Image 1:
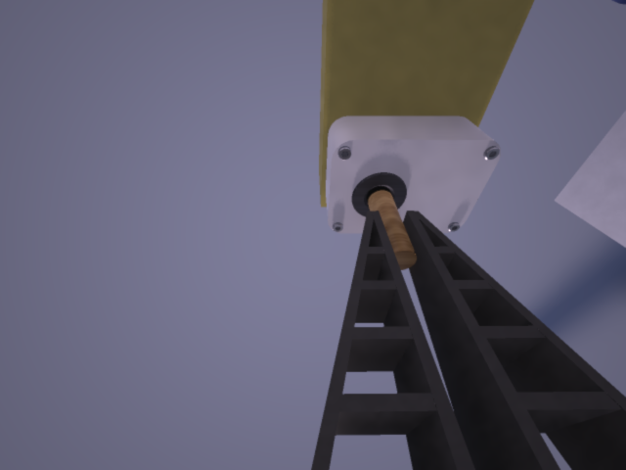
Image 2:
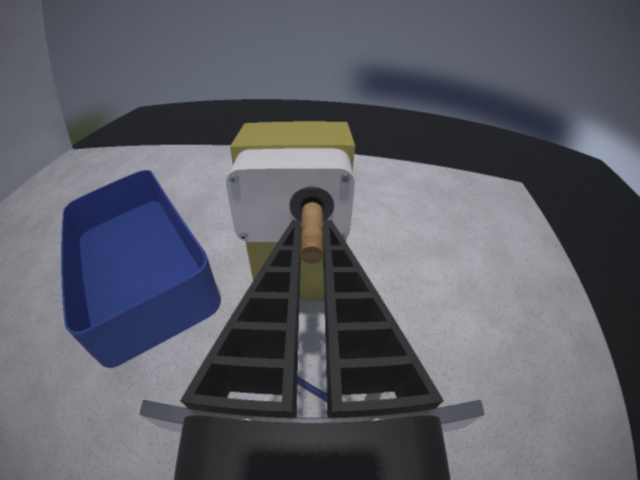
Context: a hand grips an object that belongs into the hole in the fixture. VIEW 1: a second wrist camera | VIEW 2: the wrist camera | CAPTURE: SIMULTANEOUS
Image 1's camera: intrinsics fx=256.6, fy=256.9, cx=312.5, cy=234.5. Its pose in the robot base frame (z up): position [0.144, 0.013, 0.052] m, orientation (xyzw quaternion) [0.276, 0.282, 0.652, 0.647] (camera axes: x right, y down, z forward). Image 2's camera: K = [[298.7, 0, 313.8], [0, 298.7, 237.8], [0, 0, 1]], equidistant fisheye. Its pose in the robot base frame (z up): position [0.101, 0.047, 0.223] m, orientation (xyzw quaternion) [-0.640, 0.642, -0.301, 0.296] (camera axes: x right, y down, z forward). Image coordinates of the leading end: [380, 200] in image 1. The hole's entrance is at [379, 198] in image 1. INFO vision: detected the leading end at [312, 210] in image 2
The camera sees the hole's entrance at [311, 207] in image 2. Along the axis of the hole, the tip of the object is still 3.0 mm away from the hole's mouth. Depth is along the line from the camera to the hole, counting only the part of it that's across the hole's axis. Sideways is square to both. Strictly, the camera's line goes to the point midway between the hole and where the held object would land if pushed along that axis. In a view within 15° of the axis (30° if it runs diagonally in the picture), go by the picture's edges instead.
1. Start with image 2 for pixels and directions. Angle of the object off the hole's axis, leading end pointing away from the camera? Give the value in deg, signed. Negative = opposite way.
0
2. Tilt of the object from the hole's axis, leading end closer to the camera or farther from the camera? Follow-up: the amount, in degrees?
0°
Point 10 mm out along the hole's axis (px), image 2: [311, 217]
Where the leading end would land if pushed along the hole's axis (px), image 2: [312, 208]
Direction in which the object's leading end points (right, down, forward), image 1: [-0.02, -0.69, 0.72]
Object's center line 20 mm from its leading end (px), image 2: [312, 232]
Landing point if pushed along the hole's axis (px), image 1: [378, 196]
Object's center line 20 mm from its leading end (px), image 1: [389, 229]
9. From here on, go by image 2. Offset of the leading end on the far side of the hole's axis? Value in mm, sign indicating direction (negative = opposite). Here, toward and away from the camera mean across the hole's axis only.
0.7
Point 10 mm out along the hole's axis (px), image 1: [383, 210]
